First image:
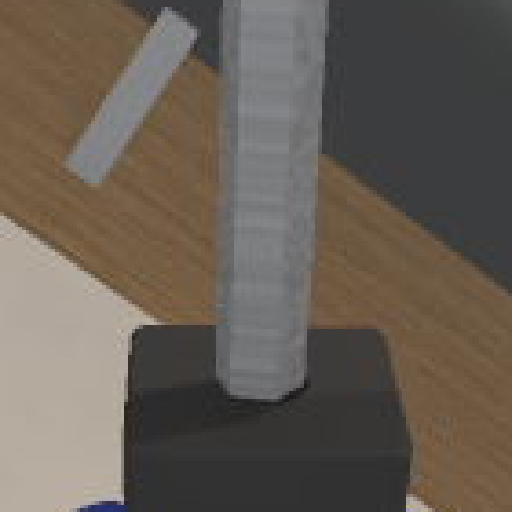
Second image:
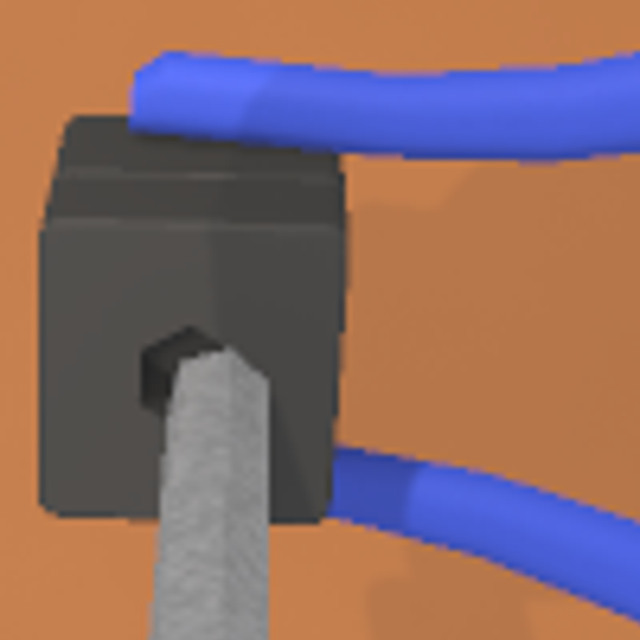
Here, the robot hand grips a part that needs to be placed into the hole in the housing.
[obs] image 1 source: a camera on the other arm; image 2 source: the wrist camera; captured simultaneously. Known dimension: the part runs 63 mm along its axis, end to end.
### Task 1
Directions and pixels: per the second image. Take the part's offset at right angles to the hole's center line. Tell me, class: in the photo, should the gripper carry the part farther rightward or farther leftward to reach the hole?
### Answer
It should carry it farther leftward.

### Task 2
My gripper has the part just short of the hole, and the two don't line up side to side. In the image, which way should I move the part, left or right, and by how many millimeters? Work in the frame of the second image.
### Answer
Left, 2.0 mm

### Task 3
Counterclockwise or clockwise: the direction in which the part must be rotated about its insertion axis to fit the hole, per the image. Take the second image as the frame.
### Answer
counterclockwise
